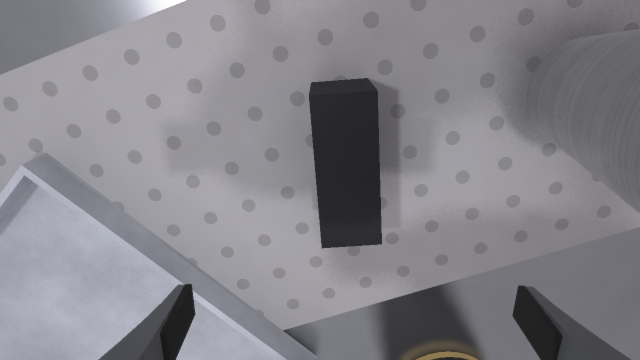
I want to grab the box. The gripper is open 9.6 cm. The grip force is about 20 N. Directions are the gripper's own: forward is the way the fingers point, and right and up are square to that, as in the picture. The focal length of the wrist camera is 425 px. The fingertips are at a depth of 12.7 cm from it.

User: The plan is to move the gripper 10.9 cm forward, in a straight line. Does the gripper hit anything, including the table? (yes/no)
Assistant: no

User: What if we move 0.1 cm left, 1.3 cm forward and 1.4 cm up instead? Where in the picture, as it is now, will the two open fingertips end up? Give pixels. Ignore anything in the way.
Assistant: (198, 235) and (500, 237)
